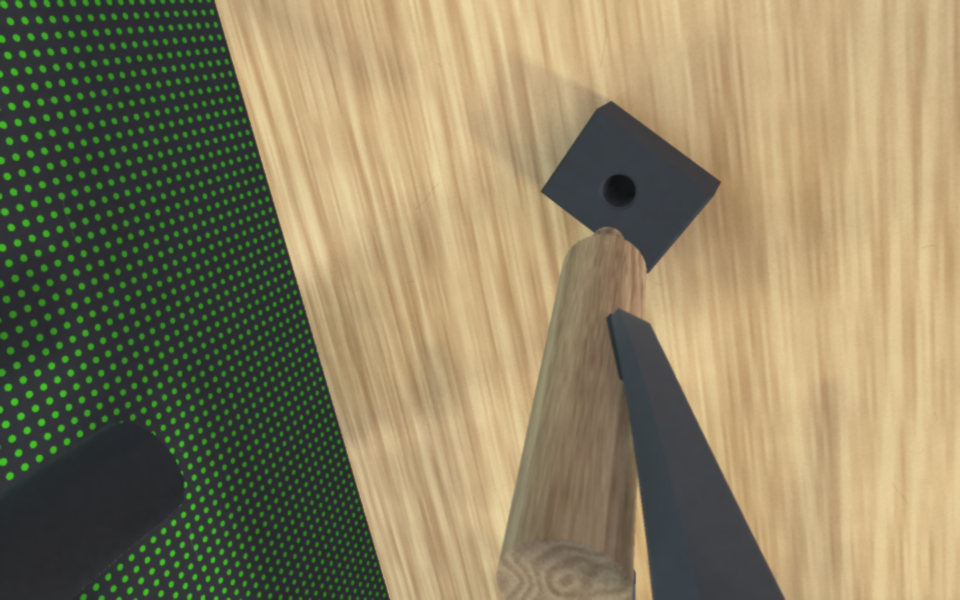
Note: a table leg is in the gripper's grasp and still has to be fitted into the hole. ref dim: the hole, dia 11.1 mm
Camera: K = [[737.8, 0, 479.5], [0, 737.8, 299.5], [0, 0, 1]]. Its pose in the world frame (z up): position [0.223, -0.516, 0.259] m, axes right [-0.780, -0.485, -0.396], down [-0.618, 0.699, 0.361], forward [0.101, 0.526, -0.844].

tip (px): (607, 241)
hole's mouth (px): (618, 191)
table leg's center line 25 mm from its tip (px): (602, 281)
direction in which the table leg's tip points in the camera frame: [0.20, -0.50, 0.84]
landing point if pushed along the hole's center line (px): (630, 214)

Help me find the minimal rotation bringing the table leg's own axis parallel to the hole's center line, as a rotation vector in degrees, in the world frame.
[0, 14, 0]

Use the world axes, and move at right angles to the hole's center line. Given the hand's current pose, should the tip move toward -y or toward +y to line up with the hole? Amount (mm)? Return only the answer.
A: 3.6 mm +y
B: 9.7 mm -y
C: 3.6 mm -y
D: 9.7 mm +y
C

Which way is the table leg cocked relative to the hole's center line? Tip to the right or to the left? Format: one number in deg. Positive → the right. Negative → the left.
-11

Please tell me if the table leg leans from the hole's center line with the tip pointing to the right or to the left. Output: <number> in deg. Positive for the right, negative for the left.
-11

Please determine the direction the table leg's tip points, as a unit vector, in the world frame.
[0.24, 0.00, -0.97]

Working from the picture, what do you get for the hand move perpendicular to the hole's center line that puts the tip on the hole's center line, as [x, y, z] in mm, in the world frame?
[7.9, -3.6, 0.0]

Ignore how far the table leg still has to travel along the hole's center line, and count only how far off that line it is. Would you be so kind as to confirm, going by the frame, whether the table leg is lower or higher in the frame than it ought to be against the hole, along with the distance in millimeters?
Lower, 7.2 mm

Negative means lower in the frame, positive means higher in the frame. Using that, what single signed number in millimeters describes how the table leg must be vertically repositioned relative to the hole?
+7.2 mm

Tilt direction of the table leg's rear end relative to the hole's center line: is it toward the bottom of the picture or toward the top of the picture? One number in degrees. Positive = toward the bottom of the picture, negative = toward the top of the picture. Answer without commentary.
7

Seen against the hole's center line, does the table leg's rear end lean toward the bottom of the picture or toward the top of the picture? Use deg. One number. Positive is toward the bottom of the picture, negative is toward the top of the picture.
7
